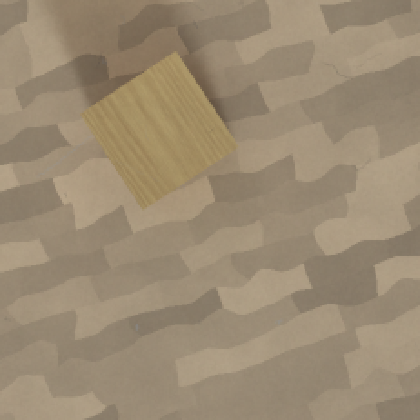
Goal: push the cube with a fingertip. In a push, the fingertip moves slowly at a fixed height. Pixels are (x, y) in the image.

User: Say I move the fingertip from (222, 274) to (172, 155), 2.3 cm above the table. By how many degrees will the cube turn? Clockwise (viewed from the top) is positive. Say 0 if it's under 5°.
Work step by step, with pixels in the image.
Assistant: In the image, it goes mostly up.
The center of mass is at (161, 129).
The push's line passes through the center of mass.
Pushing up, through the center of mass, slides it with almost no turn.
Answer: 0
